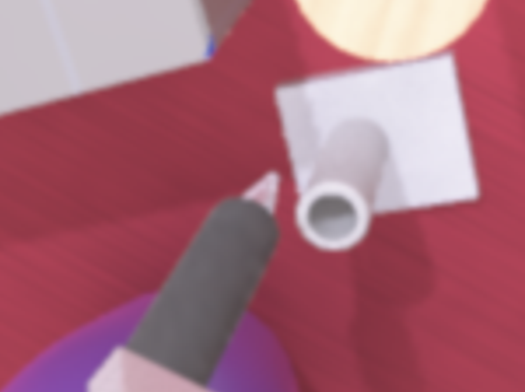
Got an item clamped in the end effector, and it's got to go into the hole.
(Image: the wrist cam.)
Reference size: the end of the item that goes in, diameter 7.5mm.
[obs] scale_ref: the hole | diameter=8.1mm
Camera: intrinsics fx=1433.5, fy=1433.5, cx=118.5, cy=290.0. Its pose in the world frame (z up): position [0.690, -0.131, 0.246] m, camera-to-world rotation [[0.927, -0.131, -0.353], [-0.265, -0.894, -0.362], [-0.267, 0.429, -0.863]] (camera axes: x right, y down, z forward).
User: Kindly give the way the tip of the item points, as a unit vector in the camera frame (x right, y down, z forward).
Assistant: [0.28, -0.41, 0.87]

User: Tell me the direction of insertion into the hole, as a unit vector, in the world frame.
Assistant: [0.00, 0.00, -1.00]

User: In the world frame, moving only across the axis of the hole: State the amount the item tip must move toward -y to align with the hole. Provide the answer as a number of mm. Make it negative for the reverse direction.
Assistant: +8

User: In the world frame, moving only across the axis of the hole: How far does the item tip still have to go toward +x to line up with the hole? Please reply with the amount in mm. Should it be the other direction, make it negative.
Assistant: +8

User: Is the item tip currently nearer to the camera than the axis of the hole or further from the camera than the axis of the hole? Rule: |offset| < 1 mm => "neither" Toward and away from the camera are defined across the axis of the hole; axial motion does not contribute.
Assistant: Nearer

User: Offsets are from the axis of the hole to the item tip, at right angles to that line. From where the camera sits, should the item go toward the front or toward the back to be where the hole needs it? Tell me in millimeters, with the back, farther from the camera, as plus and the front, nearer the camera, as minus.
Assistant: +2 mm

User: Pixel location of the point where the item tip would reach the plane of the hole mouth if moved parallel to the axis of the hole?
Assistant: [273, 177]

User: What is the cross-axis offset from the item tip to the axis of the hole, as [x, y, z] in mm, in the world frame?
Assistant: [7.8, -8.1, 0.0]

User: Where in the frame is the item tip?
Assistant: [272, 178]

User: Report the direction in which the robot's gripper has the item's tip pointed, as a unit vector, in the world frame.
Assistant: [0.01, -0.03, -1.00]

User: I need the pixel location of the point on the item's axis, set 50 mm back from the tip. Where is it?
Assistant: [197, 311]

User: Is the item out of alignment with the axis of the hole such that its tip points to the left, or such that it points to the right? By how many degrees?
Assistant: Right, 1 degree

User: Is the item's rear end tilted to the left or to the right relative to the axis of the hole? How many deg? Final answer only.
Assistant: Left, 1 degree

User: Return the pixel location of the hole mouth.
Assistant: [332, 217]

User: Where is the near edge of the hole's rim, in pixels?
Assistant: [341, 195]

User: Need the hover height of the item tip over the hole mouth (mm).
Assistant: 0 mm
